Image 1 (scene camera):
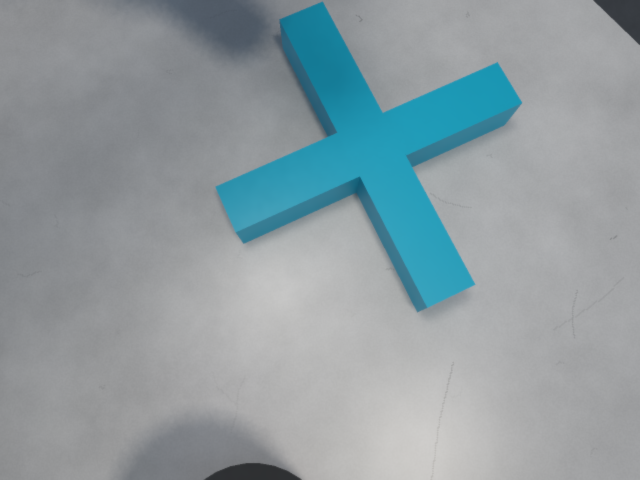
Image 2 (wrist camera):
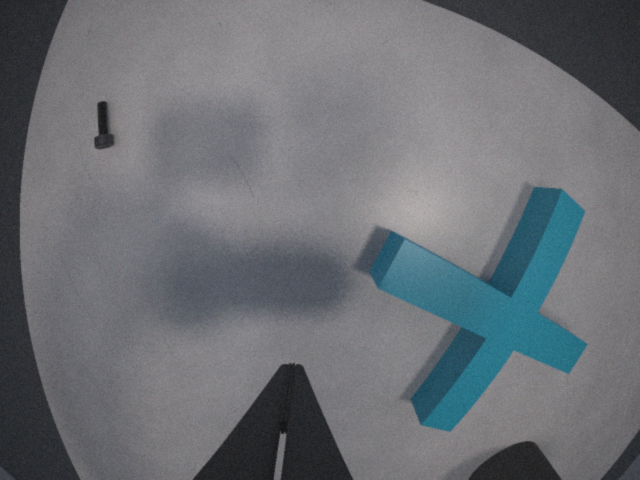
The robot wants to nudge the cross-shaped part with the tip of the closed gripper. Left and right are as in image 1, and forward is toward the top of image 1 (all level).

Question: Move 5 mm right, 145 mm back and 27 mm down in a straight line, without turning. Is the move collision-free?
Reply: Yes.
